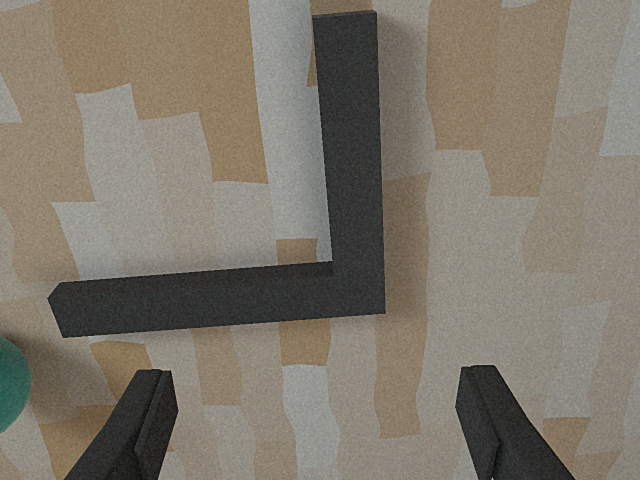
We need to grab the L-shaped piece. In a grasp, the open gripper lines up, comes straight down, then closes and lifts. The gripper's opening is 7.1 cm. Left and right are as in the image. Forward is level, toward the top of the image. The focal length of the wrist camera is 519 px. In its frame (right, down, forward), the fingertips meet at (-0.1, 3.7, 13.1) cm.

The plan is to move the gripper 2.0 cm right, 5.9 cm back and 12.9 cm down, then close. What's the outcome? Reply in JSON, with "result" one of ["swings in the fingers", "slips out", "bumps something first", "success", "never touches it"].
{"result": "bumps something first"}

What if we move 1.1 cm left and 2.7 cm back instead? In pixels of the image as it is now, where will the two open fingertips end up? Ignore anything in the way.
(146, 463) and (404, 460)

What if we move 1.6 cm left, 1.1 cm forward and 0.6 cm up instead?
(92, 374) and (399, 370)

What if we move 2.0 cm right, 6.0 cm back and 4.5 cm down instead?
(275, 422) and (461, 419)

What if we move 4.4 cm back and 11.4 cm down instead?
(242, 287) and (388, 285)

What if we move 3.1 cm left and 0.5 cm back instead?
(56, 405) and (335, 401)

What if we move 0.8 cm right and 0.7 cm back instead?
(212, 410) and (486, 407)

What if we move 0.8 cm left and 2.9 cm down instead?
(170, 320) and (405, 317)
